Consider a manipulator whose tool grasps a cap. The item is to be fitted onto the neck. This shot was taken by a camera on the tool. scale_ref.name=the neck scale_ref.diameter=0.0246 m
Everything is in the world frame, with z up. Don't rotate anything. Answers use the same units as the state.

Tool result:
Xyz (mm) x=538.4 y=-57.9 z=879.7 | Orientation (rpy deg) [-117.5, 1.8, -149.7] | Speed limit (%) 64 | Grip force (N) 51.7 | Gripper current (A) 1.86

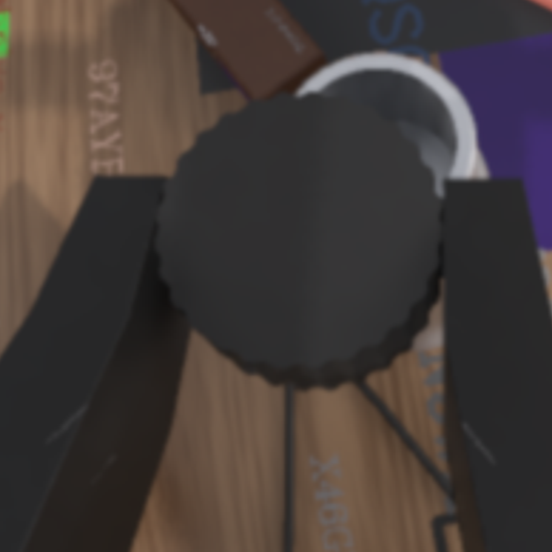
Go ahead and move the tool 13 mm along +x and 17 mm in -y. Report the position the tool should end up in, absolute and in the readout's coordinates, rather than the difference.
x=551.4 y=-74.9 z=879.7
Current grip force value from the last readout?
51.7 N
